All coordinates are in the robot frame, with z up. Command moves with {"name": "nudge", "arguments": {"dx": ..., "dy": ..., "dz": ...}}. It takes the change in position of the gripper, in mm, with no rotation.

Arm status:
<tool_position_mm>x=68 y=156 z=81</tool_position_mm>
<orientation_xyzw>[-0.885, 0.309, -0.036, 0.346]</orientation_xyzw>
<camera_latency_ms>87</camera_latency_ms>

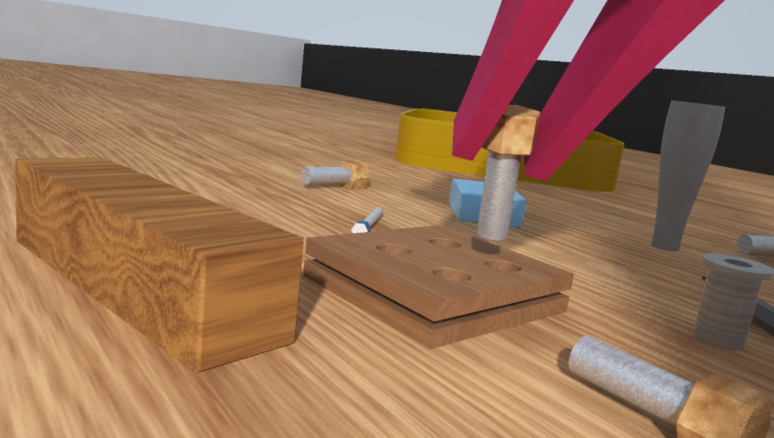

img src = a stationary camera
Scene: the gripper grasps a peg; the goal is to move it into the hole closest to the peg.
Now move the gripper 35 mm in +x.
{"name": "nudge", "arguments": {"dx": 35, "dy": 0, "dz": 0}}

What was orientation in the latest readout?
[-0.885, 0.309, -0.036, 0.346]

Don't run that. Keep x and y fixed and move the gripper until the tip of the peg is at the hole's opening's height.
{"name": "nudge", "arguments": {"dx": 0, "dy": 0, "dz": -10}}
